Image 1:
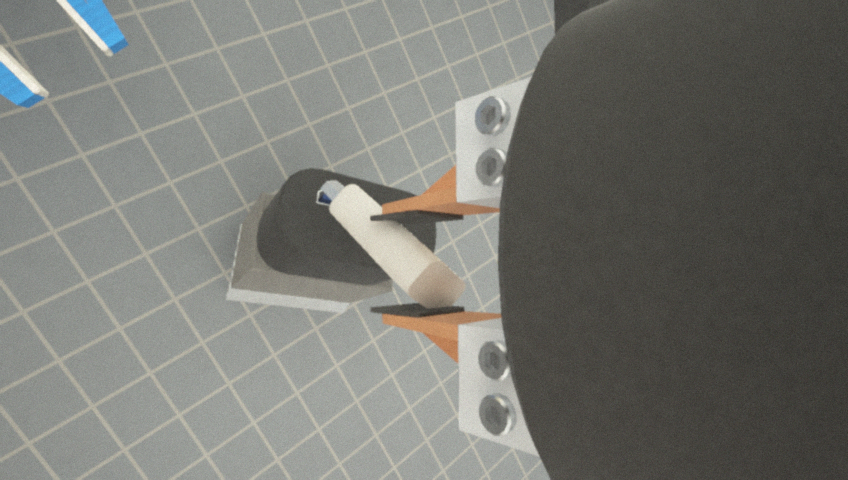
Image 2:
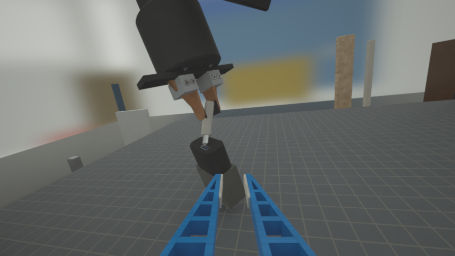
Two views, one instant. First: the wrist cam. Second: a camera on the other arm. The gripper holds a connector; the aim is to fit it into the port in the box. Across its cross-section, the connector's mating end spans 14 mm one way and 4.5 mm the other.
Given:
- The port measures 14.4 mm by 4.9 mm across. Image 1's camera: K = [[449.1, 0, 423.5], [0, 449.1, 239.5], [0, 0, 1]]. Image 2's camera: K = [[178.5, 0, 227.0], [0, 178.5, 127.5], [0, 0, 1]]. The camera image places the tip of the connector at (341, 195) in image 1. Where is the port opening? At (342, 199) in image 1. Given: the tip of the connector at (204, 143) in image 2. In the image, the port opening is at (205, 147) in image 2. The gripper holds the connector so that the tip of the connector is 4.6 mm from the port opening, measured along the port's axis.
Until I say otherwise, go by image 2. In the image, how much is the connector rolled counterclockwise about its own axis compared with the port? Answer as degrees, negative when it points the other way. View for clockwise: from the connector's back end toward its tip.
-22

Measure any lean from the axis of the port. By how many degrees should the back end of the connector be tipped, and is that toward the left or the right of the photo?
29°, toward the left.

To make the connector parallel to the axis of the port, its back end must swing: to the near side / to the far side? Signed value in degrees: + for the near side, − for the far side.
33

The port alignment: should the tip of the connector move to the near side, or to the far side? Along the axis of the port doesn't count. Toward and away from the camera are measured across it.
Far side
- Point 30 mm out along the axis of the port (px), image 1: (386, 162)
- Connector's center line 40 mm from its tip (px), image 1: (420, 271)
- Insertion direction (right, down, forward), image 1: [-0.49, 0.22, 0.84]
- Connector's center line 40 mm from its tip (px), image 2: (208, 109)
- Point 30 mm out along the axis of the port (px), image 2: (194, 123)
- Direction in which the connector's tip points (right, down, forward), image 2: [-0.08, 0.97, -0.23]
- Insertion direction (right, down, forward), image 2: [0.30, 0.87, 0.38]
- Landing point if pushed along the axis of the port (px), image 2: (206, 147)
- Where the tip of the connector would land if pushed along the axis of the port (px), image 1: (336, 200)
